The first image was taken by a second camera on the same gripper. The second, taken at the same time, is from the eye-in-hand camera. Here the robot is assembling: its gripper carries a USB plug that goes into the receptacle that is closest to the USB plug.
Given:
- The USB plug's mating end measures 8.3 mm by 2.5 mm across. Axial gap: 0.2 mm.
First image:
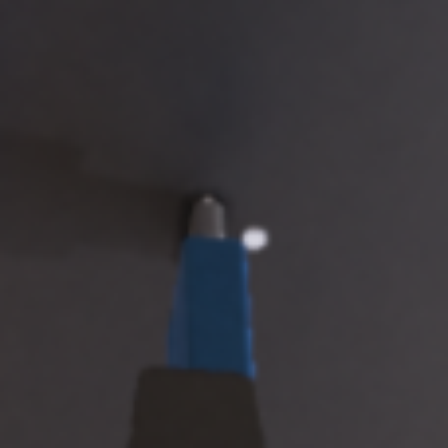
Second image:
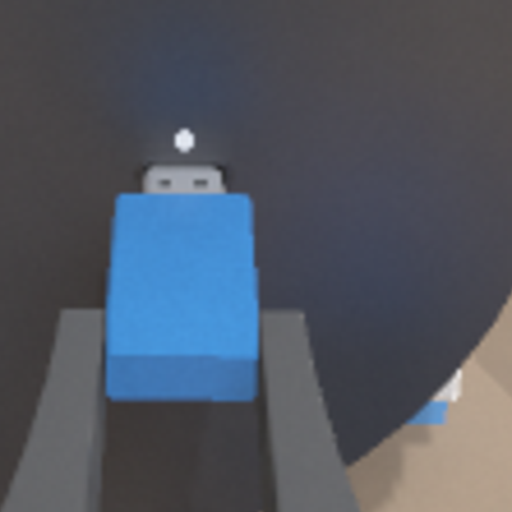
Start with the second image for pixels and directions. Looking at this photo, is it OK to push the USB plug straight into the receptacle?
Yes. It's lined up and straight, so guide it straight in.
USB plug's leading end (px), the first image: x=202, y=232
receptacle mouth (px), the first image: x=203, y=232
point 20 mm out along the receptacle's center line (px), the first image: x=208, y=409
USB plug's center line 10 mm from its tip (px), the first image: x=205, y=316
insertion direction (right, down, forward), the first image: [-0.01, -0.50, 0.87]
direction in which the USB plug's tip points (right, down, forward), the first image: [-0.01, -0.50, 0.87]
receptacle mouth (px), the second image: x=184, y=175
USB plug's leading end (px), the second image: x=183, y=177
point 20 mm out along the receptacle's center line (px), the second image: x=184, y=286
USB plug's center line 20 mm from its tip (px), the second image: x=182, y=287
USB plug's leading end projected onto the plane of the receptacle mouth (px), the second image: x=183, y=176
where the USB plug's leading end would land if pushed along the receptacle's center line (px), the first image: x=202, y=231
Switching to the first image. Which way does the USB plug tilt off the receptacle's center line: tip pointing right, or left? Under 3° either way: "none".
none
